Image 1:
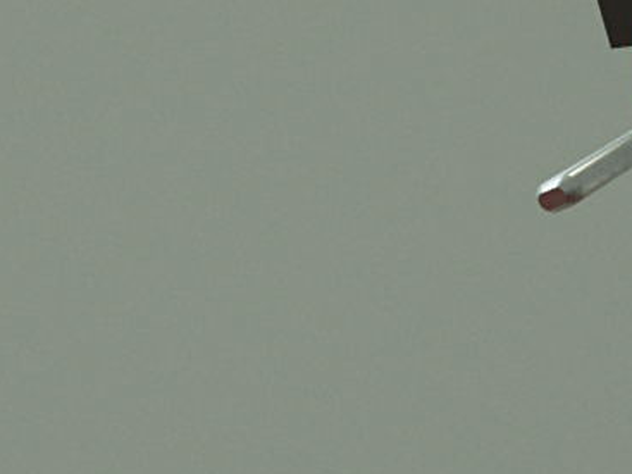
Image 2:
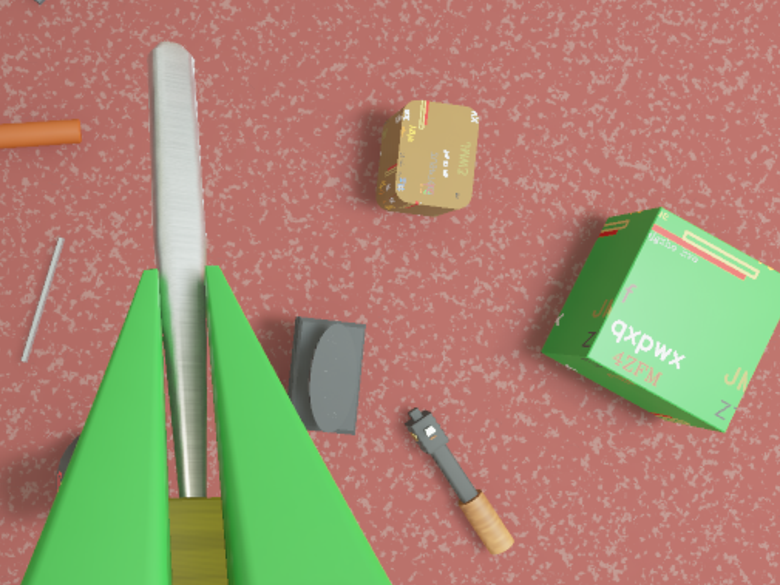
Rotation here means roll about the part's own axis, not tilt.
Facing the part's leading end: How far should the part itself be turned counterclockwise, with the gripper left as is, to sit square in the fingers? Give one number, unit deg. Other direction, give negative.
-20

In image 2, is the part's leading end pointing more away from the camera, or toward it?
away

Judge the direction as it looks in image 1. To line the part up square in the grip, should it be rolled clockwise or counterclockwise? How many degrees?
20° clockwise
